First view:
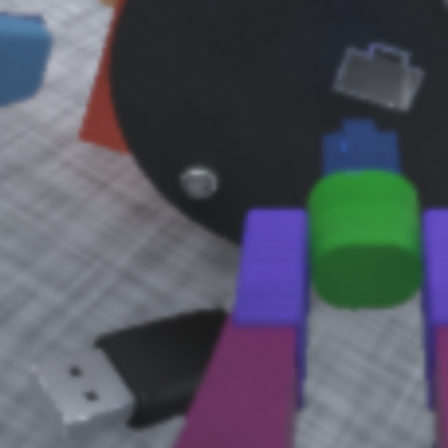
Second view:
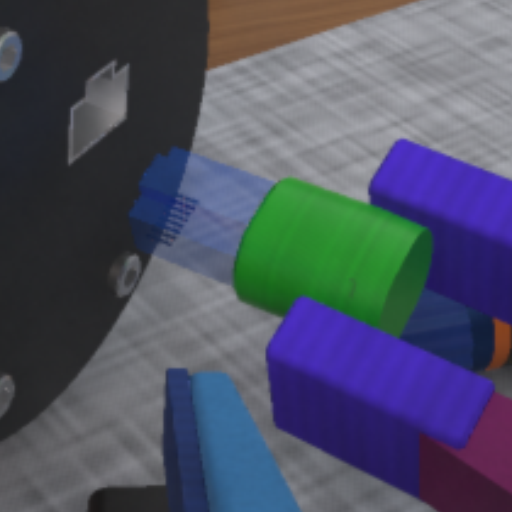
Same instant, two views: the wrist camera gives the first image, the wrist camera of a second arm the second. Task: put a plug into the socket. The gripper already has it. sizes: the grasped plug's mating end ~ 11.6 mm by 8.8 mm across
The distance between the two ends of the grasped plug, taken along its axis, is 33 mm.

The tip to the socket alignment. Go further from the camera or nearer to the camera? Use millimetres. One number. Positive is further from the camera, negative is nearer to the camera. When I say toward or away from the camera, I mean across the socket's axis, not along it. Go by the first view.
-8
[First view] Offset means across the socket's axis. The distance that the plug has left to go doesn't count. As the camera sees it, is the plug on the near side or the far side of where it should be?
the far side
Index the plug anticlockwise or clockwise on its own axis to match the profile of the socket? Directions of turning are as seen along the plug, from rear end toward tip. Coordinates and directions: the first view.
clockwise
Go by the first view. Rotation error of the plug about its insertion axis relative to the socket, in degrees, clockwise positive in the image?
-20
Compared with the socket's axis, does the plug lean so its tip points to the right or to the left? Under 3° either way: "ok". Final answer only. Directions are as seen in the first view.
ok
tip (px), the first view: (359, 150)
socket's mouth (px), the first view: (378, 80)
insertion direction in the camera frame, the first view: [-0.02, -0.51, 0.86]
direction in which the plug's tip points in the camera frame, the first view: [-0.04, -0.49, 0.87]
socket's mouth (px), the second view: (98, 113)
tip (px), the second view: (153, 196)
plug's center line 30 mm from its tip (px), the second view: (381, 282)
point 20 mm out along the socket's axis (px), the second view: (241, 169)
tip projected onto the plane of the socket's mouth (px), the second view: (95, 172)
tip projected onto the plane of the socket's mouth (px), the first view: (359, 122)
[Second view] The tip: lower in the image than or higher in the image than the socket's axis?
lower
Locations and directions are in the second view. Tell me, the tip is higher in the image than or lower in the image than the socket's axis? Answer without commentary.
lower
